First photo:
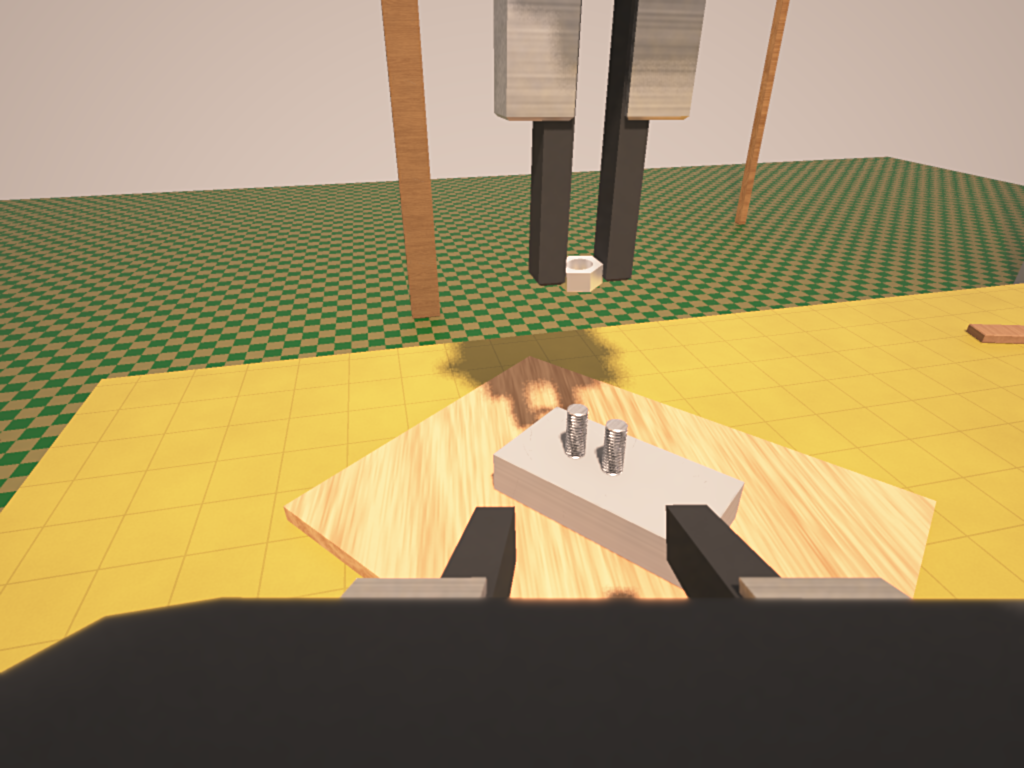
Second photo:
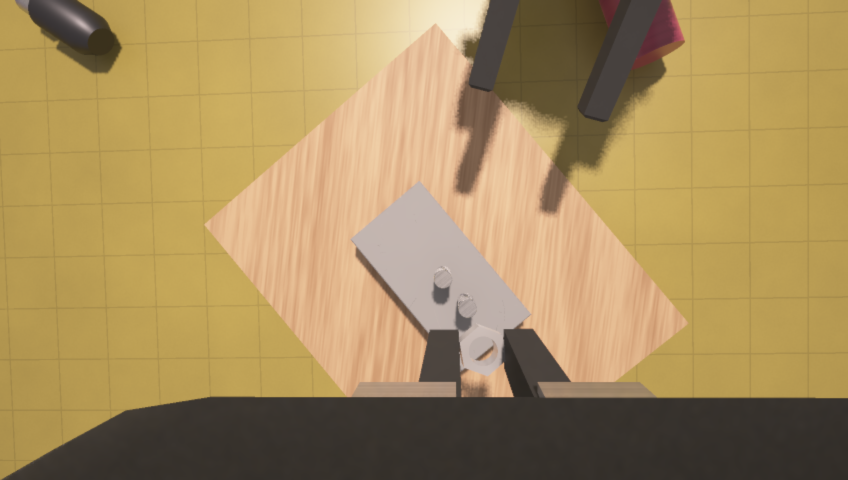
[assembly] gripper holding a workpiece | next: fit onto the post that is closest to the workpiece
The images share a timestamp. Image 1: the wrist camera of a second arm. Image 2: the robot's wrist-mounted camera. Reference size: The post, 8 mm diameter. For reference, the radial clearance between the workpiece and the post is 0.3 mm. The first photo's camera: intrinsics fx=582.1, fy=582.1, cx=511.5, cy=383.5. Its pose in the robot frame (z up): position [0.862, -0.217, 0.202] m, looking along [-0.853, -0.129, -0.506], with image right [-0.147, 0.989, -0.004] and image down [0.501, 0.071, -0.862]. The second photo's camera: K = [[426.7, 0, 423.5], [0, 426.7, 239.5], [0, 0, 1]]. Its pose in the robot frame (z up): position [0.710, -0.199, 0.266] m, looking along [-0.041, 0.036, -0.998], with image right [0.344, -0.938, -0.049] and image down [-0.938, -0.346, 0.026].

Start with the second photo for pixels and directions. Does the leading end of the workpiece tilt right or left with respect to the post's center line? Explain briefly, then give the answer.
Leading end at [479, 346]
10 mm back along its center line: [485, 353]
If it were straight, that would be at [482, 356]
The difference has a component of 2.7 px right
At about 3.51 px/mm, that's 2.7 / 3.51 = 0.8 mm
Its rear end leans asin(0.8 / 10) = 5° that way, so its leading end points left
Answer: Left

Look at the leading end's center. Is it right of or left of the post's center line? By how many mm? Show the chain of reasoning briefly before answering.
Leading end at [479, 346], post at [467, 308]
Gap along the axis ≈ 47.3 mm
Pushed straight on, it lands at [470, 315]
Its miss has a component of 2.9 px right
Scale that way ≈ 2.39 px/mm
Offset = 2.9 / 2.39 = 1.2 mm
Answer: Right, 1.2 mm

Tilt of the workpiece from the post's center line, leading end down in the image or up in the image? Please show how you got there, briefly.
Leading end at [479, 346]
10 mm back along its center line: [485, 353]
If it were straight, that would be at [482, 356]
The difference has a component of 2.9 px up in the image
At about 3.46 px/mm, that's 2.9 / 3.46 = 0.8 mm
Its rear end leans asin(0.8 / 10) = 5° that way, so its leading end points down in the image
Answer: Down

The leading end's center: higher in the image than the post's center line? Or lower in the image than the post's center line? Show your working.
Leading end at [479, 346], post at [467, 308]
Gap along the axis ≈ 47.3 mm
Pushed straight on, it lands at [470, 315]
Its miss has a component of 6.8 px down in the image
Scale that way ≈ 2.37 px/mm
Offset = 6.8 / 2.37 = 2.9 mm
Answer: Lower
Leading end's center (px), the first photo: [579, 283]
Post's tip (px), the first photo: [577, 409]
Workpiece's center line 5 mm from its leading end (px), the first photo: [579, 269]
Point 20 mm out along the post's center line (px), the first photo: [580, 360]
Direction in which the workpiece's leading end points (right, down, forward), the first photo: [0.06, 0.81, 0.59]
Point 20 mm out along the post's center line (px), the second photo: [470, 318]
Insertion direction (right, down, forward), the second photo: [0.05, -0.03, 1.00]
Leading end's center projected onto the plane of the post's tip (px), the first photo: [572, 405]
